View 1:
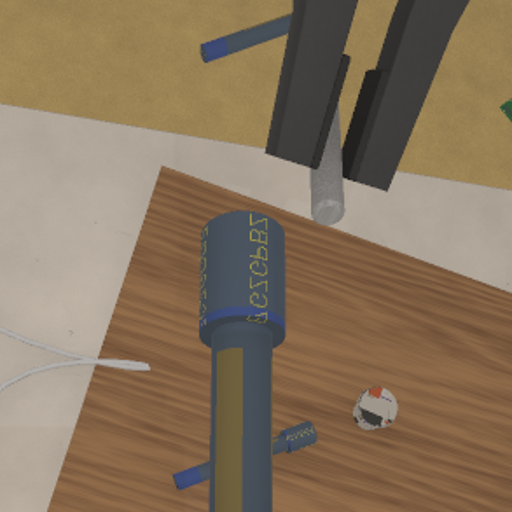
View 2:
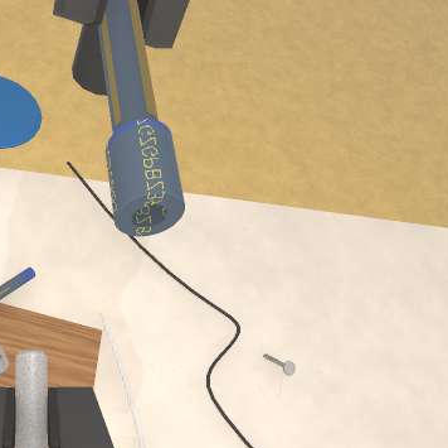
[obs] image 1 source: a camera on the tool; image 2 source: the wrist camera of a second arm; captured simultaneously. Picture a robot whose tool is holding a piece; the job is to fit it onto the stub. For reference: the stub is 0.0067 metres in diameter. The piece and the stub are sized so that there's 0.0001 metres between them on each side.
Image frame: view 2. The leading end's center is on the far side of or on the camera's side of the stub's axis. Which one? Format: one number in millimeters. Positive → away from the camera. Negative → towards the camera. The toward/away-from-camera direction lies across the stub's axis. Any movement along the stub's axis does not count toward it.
-10.7
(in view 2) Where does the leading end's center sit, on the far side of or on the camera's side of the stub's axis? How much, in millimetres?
10.7 mm to the camera's side
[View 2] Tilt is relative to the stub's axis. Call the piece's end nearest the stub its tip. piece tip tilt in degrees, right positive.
4
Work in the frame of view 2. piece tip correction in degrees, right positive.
-4
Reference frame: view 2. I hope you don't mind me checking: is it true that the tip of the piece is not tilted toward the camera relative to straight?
No
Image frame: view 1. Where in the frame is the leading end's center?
[242, 236]
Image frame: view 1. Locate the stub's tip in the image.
[328, 215]
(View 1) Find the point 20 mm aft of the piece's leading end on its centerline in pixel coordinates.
[242, 351]
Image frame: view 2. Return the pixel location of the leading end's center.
[149, 216]
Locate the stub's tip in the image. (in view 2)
[31, 352]
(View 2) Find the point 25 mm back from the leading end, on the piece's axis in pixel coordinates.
[133, 118]
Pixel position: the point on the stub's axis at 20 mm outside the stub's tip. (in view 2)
[31, 265]
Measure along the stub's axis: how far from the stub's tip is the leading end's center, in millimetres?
24.2 mm
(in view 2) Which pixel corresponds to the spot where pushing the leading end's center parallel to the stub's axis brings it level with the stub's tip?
[154, 336]
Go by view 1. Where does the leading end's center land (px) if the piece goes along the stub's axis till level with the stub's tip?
[243, 124]
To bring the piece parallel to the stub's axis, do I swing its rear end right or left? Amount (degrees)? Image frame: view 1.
1° right
